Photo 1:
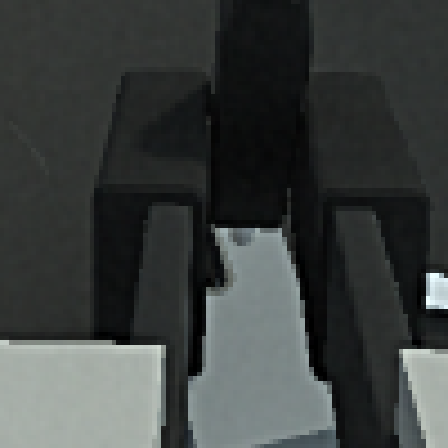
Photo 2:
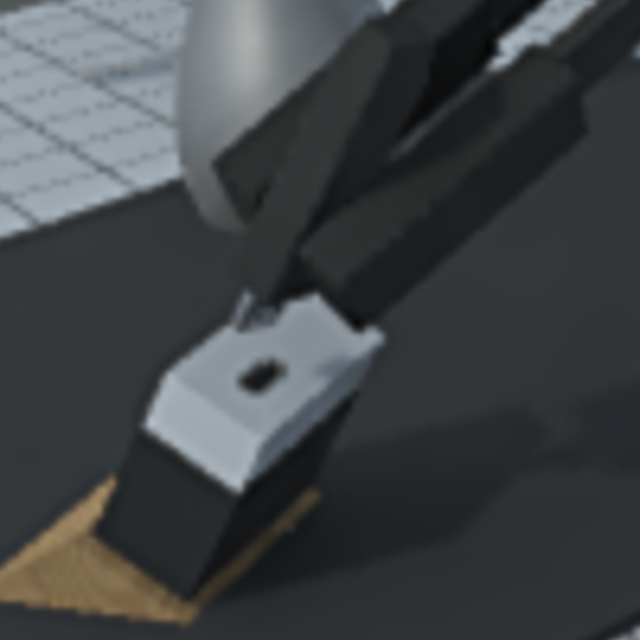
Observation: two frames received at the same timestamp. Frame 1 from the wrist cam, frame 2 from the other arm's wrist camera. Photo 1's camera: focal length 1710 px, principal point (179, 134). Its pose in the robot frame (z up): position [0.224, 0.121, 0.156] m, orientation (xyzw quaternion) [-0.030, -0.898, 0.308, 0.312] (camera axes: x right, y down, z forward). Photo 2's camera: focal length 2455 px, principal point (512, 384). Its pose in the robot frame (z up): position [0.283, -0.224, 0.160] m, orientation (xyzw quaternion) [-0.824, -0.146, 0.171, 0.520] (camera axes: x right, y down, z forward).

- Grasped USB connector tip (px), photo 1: (242, 212)
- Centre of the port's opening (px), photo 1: (207, 255)
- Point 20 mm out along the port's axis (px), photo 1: (209, 158)
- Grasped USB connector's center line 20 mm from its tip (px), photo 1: (252, 122)
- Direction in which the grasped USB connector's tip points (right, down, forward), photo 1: [-0.02, 0.48, 0.88]
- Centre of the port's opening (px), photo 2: (262, 376)
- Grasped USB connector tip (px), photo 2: (253, 324)
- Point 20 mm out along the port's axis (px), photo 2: (314, 266)
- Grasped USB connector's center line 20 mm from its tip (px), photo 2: (311, 207)
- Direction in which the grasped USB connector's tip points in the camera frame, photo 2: [-0.43, 0.75, 0.51]
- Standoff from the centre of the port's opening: 7 mm
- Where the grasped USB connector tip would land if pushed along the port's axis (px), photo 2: (236, 361)
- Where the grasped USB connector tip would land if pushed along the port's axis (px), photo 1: (240, 243)
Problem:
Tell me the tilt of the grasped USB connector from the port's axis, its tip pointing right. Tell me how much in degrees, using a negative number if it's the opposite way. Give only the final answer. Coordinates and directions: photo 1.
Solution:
-2
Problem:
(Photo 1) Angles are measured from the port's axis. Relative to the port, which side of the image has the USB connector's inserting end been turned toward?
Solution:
Left
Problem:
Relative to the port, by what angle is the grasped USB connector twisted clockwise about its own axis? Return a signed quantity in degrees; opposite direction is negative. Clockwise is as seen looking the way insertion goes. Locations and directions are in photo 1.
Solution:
16
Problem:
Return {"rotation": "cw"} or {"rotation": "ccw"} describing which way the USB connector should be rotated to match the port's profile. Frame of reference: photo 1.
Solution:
{"rotation": "ccw"}
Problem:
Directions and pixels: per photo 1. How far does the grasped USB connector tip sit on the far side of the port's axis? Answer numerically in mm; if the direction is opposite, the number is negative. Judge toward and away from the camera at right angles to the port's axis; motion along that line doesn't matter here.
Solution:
2
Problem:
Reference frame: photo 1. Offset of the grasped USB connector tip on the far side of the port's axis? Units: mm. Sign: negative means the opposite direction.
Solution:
2
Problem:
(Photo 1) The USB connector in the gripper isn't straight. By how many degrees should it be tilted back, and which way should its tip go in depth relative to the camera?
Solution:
4°, tip toward the camera
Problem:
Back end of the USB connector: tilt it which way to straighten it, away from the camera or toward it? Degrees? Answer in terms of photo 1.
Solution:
Away from the camera, 4°
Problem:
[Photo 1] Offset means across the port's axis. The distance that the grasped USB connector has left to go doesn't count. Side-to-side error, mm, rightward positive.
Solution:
4 mm
